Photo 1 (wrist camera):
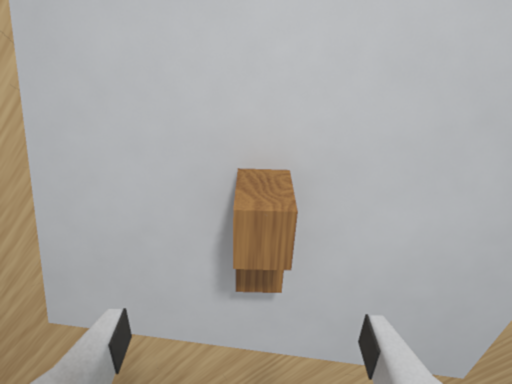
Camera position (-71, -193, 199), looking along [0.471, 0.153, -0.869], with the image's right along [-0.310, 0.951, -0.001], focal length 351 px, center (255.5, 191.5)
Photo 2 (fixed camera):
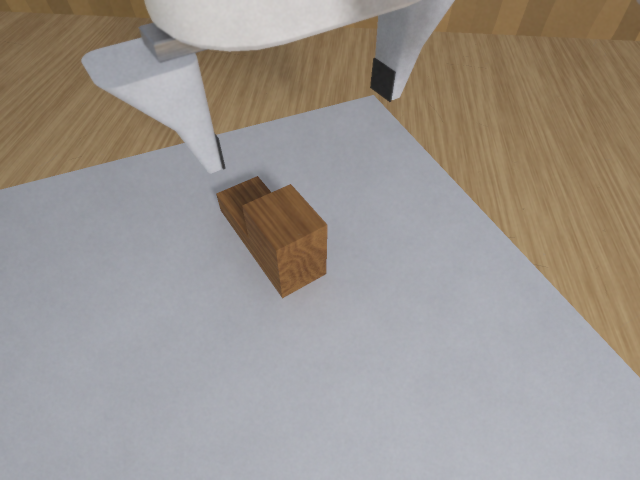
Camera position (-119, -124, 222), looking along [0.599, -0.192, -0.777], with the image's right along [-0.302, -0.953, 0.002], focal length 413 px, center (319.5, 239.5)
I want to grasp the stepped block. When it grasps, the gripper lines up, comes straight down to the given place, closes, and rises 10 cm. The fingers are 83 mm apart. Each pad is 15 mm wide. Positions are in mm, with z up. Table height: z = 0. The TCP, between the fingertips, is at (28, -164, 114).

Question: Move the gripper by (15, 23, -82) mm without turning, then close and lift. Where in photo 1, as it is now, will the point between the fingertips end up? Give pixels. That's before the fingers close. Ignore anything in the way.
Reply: (278, 235)

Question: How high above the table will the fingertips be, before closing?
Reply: 32 mm

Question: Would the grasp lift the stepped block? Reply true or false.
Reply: true
